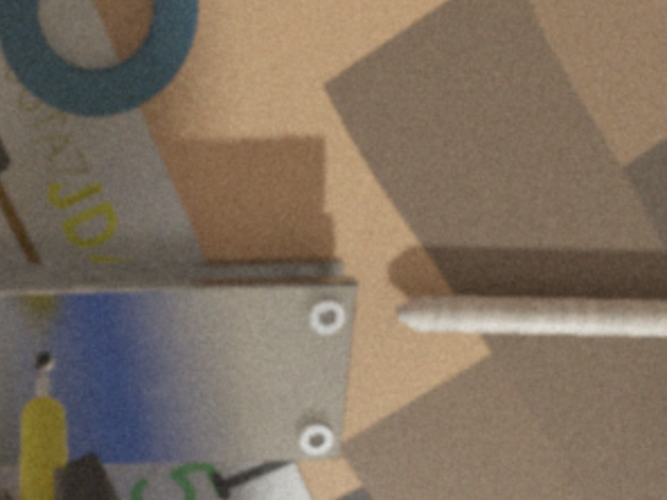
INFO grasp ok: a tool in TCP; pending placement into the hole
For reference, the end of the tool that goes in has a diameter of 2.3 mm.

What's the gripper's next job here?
It's lined up and straight, so guide it straight in.
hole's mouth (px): (43,361)
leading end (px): (43,373)
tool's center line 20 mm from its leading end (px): (43,421)
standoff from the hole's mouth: 6.3 mm
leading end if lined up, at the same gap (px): (43,374)
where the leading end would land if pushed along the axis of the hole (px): (42,359)
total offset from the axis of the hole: 0.3 mm
